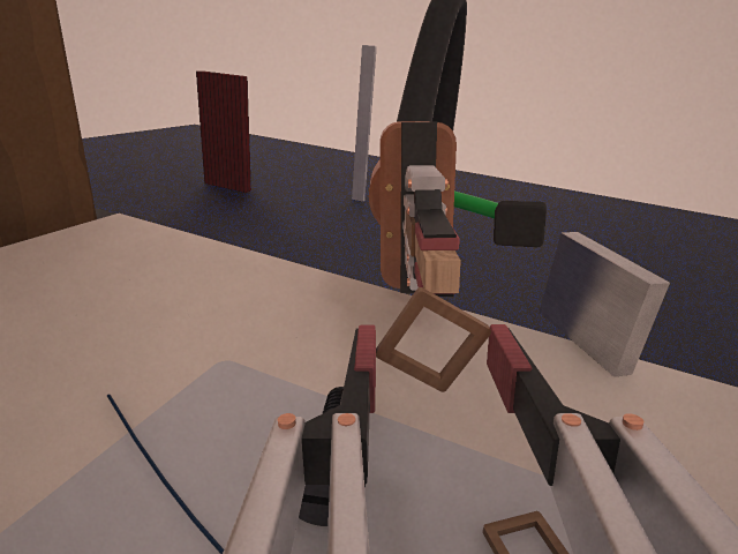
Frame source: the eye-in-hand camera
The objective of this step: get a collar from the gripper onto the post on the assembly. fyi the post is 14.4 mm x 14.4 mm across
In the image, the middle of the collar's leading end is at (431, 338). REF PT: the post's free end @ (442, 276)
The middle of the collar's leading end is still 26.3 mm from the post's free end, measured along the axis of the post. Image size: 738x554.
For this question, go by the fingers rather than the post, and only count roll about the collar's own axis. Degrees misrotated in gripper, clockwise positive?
+32°
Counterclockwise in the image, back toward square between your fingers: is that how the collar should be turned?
Yes
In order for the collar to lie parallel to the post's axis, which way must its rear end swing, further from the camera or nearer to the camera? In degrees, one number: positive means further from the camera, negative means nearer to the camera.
-2
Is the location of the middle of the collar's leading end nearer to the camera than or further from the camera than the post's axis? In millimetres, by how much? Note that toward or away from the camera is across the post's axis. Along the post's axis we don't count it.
further, 13 mm
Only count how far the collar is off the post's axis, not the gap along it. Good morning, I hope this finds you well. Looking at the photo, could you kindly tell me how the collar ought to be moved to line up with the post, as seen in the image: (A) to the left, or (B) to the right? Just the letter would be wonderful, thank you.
B
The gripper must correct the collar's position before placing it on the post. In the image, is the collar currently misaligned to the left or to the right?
To the left
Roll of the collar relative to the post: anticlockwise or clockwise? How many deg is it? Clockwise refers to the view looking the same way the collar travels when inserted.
clockwise, 32°
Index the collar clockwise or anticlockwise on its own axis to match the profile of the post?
anticlockwise
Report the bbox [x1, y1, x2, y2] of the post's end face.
[424, 260, 460, 293]
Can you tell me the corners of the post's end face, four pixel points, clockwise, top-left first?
(425, 260), (460, 260), (458, 292), (424, 293)
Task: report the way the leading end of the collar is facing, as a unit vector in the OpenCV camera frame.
[0.02, -0.37, 0.93]
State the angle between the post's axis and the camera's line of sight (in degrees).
21°
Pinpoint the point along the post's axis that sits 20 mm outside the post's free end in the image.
(449, 294)
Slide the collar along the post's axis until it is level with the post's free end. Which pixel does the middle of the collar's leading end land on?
(425, 310)
